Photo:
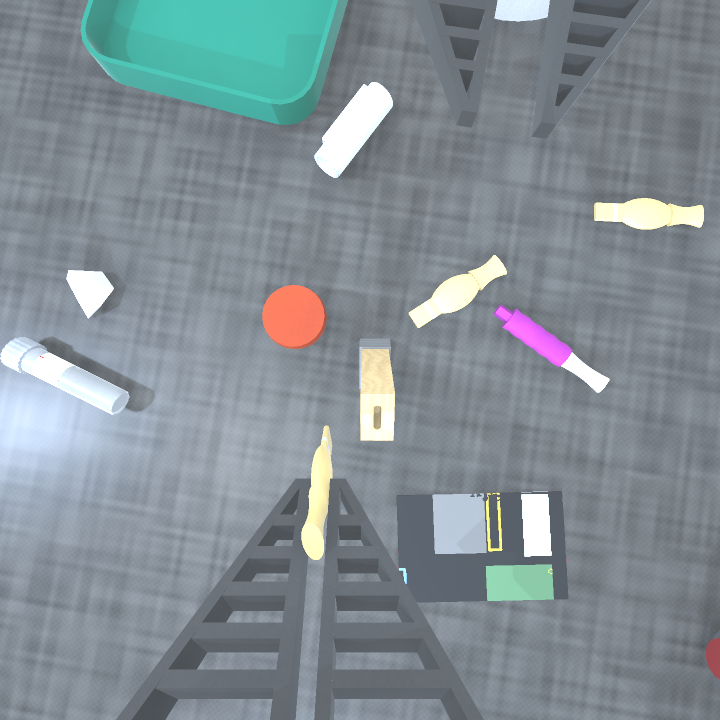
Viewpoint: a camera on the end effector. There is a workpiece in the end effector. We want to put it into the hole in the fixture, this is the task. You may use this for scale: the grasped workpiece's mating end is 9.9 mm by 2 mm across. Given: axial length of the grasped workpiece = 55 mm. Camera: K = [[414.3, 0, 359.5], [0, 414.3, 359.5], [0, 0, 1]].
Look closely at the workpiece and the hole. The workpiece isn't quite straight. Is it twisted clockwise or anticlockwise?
anticlockwise
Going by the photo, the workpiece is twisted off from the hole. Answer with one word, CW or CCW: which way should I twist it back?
CW
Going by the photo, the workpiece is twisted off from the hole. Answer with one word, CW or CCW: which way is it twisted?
CCW
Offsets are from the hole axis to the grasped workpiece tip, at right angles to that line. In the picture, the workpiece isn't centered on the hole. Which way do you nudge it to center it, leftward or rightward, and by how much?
Rightward, 19.1 mm
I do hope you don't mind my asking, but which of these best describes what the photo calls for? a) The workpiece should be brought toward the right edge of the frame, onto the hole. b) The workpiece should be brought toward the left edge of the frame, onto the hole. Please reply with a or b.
a
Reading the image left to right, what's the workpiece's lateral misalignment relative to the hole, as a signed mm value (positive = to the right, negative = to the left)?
-19.1 mm
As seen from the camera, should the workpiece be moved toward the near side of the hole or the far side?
near
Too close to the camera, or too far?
Too far.
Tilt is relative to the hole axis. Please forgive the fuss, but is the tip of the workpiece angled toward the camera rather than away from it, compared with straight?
No
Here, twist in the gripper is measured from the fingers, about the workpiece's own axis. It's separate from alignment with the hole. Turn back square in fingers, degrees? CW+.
+8°
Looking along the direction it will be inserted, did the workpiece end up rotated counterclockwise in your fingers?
Yes
